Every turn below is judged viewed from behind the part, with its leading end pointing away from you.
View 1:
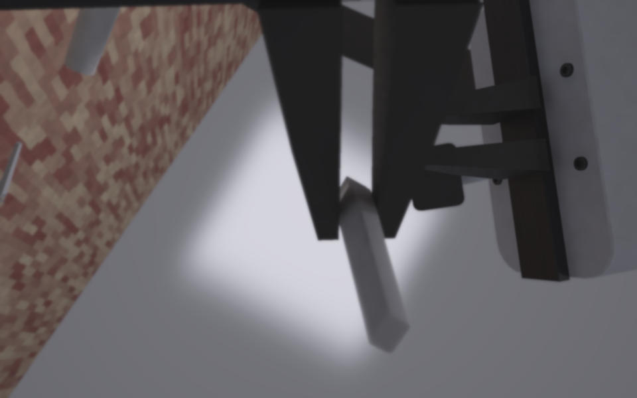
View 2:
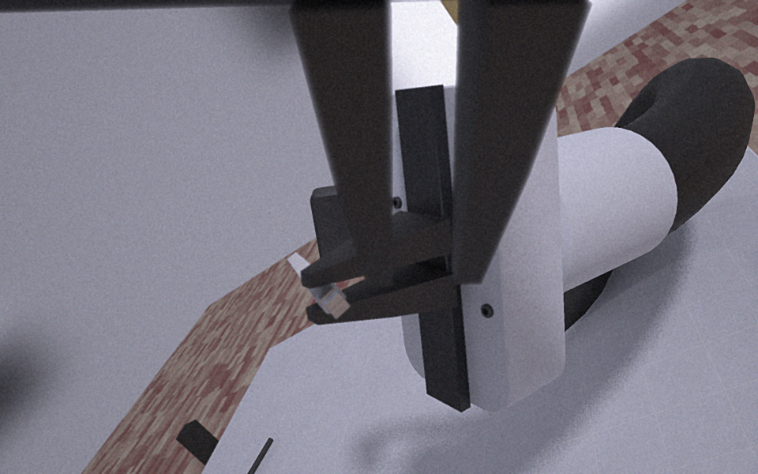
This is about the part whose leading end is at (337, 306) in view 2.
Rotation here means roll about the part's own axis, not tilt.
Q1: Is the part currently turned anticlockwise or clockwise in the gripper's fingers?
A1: Clockwise
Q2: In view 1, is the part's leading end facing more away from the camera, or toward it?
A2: Away
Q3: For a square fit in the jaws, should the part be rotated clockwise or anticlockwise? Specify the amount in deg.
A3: 31° anticlockwise
